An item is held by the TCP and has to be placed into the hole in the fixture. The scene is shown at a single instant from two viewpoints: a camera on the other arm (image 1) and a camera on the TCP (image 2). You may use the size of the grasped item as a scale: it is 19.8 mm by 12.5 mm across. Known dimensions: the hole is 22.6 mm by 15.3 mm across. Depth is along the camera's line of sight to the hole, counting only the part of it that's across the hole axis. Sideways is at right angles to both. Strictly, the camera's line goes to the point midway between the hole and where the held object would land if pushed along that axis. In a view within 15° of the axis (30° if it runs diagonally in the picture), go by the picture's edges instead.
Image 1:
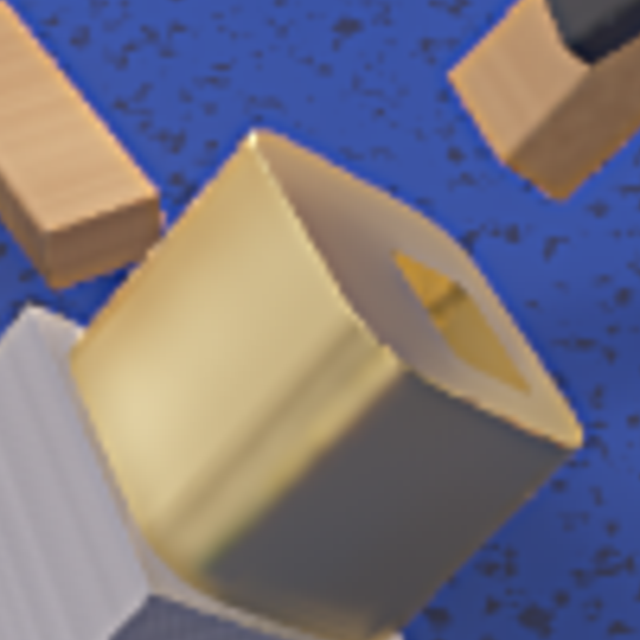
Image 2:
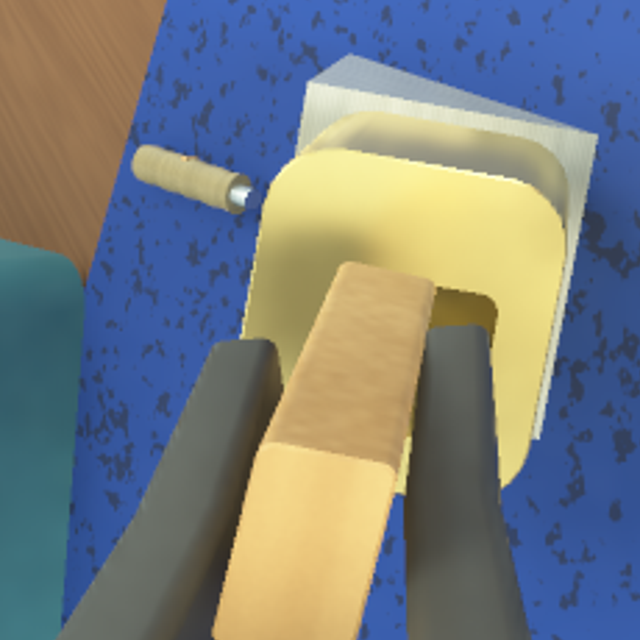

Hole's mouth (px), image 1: (460,321)
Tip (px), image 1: (504,139)
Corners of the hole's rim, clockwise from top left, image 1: (386,244), (465,286), (537,399), (456,359)
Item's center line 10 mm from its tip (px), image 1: (562,81)
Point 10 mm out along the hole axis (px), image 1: (514,263)
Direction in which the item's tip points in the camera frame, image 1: [-0.66, 0.67, 0.34]
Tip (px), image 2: (371,341)
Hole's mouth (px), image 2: (433,363)
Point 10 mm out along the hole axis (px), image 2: (426,386)
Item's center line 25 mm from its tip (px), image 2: (349,412)
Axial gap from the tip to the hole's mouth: 20.4 mm
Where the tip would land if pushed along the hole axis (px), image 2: (391,299)
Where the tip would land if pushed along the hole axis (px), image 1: (395,259)
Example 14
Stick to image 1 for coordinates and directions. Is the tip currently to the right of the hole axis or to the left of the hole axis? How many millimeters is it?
11.2 mm left
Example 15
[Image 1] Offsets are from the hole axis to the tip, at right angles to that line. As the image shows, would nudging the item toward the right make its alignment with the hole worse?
No
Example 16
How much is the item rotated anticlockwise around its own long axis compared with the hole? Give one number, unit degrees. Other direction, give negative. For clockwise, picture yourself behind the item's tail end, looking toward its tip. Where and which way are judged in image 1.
-4
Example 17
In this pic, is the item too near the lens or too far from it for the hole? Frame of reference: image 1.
Too far
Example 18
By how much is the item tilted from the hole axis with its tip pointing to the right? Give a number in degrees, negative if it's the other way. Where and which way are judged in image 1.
-2
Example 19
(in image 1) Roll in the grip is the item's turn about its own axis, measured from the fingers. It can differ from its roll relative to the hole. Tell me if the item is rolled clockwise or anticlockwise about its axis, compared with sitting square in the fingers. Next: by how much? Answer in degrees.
17° clockwise
